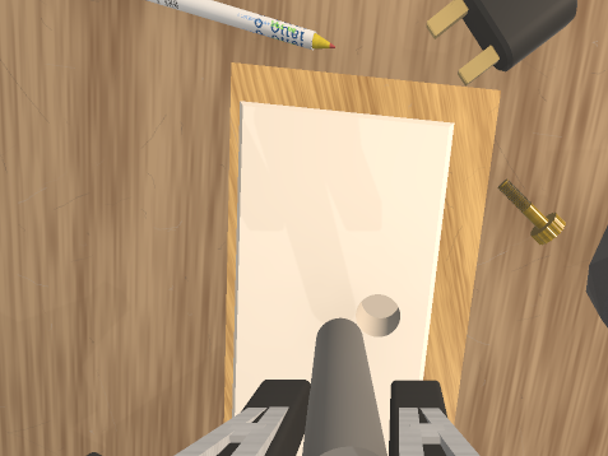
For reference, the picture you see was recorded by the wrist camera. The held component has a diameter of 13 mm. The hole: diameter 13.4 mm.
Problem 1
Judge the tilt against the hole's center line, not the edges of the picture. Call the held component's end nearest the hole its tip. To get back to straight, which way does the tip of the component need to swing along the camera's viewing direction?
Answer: Toward the camera
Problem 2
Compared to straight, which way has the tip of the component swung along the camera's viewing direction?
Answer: Away from the camera
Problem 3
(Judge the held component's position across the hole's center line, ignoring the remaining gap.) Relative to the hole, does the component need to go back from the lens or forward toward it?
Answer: Forward toward the lens, 6.8 mm.
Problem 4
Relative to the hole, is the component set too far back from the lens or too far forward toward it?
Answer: Too far back from the lens, 6.8 mm.
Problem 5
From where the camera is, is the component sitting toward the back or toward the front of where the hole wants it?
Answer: back
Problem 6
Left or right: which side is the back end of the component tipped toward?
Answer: Right
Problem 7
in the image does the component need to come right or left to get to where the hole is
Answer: right
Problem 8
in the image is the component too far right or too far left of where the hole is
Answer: too far left
